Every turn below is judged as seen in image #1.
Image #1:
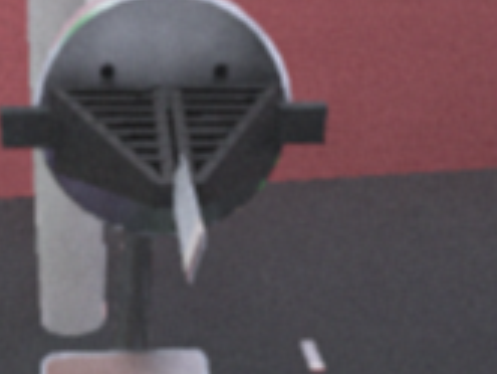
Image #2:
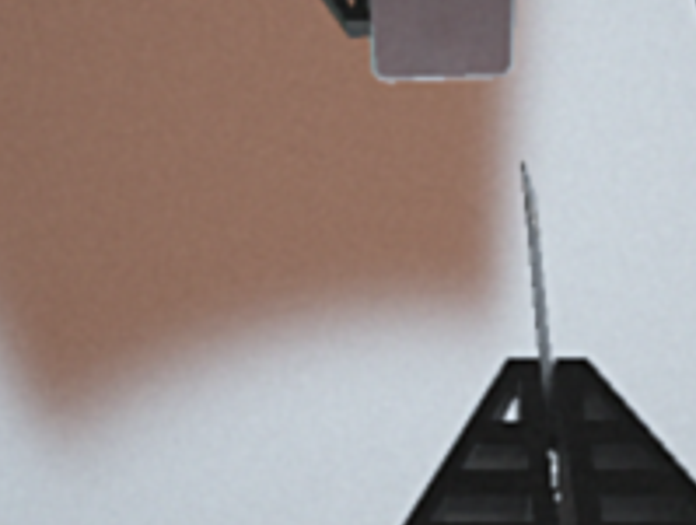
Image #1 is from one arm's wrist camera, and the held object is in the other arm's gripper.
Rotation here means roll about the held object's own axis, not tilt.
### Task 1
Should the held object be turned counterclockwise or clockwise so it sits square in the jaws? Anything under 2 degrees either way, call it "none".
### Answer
counterclockwise
